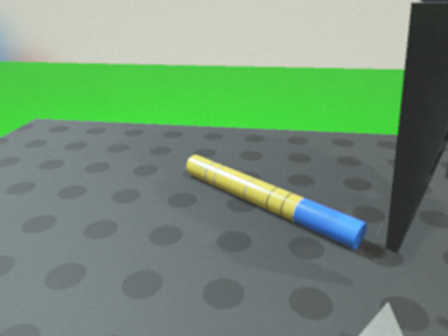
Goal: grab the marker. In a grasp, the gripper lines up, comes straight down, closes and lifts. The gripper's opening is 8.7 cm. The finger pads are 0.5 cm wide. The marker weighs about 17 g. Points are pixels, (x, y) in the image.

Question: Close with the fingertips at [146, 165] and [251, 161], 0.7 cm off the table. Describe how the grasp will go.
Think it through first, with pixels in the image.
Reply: Way in: clear.
The fingers overlap it by 0.8 cm from their tips.
They meet a corner or a slope.
That's too steep for friction to hold.
Answer: It slips out as the fingers close.
